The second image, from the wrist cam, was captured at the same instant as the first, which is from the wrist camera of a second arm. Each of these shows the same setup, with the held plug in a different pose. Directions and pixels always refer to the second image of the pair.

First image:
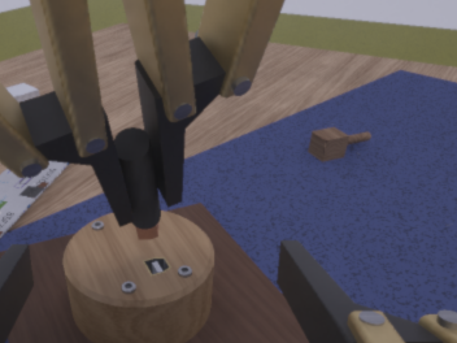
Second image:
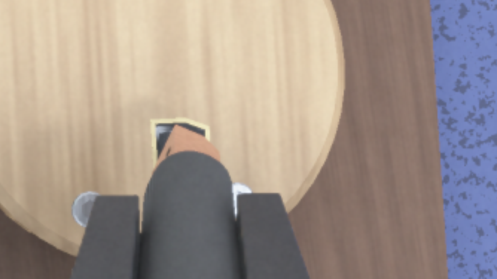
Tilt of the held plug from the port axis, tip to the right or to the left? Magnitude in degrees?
11° right
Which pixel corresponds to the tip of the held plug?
[187, 158]
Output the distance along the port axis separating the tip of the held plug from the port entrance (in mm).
19.8

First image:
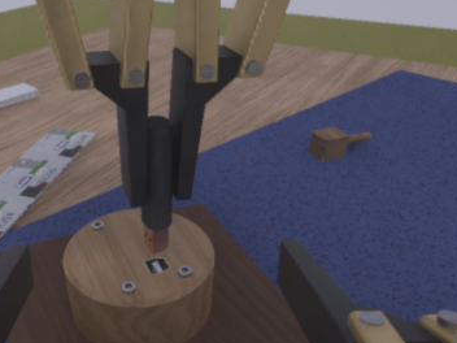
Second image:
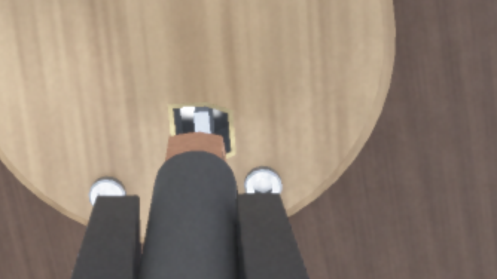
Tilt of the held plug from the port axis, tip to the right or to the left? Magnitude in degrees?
1° left
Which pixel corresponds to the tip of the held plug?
[199, 158]
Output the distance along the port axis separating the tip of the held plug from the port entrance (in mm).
9.7

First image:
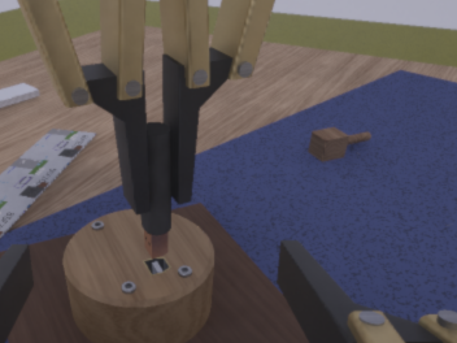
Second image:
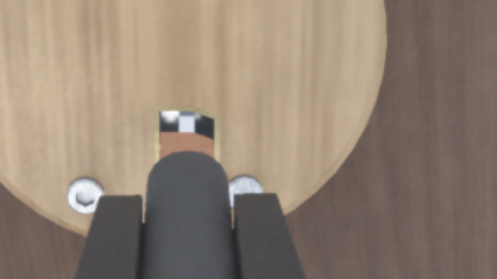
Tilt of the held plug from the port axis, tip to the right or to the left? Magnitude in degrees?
0°
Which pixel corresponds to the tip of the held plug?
[187, 158]
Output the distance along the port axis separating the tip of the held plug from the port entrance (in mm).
7.5

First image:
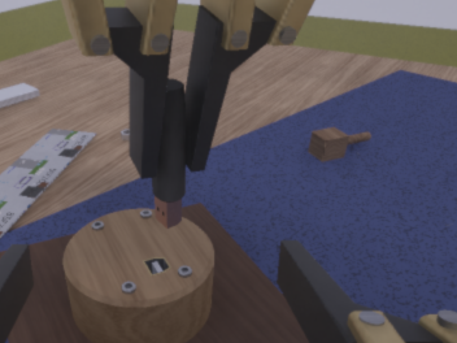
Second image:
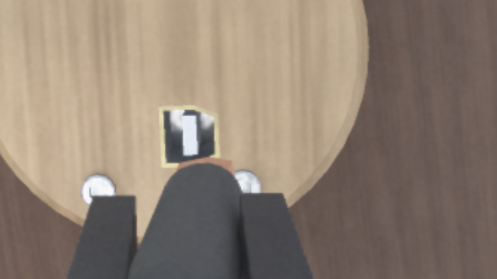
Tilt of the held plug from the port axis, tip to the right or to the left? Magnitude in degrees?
1° right
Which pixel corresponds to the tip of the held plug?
[210, 184]
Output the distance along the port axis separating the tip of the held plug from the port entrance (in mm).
22.4
